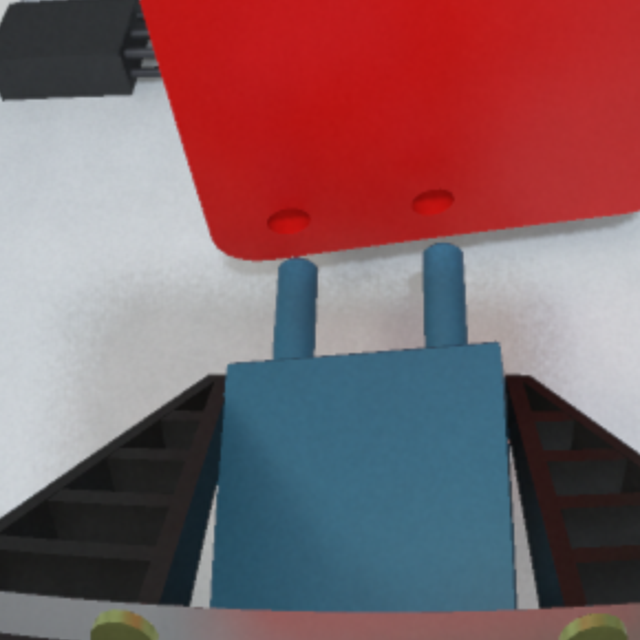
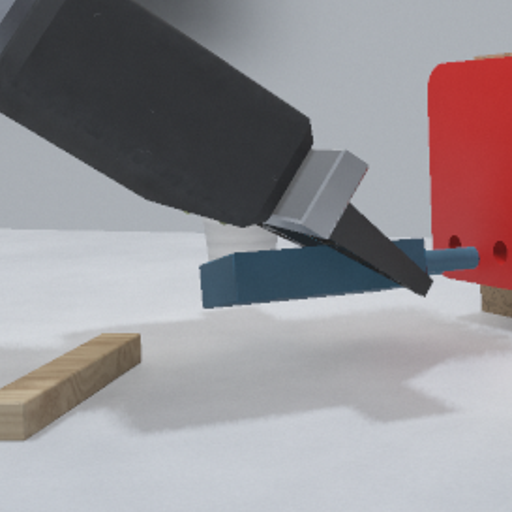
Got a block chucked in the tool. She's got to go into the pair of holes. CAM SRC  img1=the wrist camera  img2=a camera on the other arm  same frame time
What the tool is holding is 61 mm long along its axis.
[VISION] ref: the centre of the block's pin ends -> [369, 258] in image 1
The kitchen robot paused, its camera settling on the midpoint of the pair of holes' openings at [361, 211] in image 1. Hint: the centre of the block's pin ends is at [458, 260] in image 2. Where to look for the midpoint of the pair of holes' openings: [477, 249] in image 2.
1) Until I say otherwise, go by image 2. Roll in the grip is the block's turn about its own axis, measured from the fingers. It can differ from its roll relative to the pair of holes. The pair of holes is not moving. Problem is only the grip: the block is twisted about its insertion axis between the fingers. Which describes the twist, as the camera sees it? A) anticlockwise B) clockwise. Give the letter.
A
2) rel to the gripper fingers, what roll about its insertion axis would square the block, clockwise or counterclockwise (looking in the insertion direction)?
clockwise
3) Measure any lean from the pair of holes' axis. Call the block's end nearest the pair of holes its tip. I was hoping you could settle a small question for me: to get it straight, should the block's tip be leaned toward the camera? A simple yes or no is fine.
No
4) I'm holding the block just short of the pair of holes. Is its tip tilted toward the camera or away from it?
Toward the camera.
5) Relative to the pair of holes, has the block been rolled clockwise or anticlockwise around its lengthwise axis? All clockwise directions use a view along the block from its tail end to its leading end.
anticlockwise
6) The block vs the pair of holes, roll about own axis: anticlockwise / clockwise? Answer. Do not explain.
anticlockwise
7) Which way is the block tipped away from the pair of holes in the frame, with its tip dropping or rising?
dropping
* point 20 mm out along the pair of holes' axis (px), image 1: [385, 347]
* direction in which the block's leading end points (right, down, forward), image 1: [0.00, -0.88, 0.48]
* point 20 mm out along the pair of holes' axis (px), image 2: [410, 256]
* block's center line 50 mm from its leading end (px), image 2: [263, 278]
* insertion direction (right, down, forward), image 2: [0.83, -0.07, 0.55]
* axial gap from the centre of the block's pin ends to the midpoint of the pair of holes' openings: 5.9 mm
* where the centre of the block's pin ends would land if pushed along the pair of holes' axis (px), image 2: [477, 258]
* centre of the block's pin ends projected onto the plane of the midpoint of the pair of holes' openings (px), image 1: [362, 221]
